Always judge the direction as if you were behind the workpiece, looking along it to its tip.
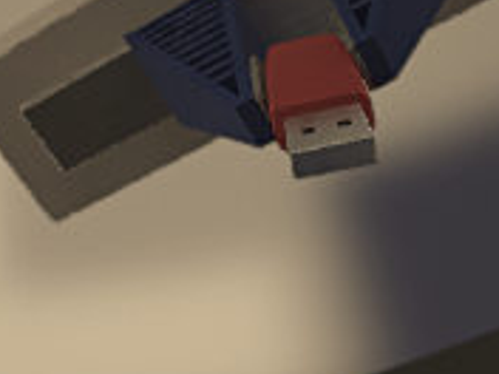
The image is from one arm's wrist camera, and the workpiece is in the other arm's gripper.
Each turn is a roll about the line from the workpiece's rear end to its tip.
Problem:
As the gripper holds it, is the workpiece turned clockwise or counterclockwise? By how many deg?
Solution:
Counterclockwise, 16.2°
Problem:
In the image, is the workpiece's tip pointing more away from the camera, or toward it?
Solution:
Toward
